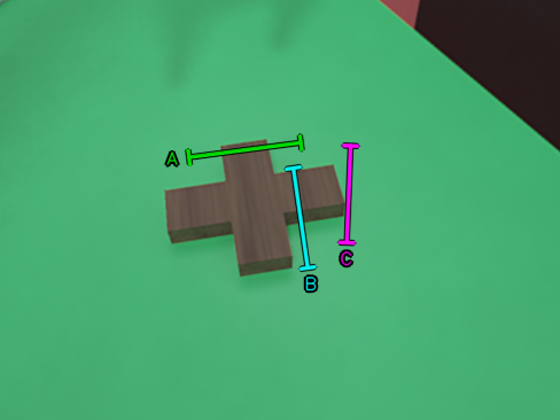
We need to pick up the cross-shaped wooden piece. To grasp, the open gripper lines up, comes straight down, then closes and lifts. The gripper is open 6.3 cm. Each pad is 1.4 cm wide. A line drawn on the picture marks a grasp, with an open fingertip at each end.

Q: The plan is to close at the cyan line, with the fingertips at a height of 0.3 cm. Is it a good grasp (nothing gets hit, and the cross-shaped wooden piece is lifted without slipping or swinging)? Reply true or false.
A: true
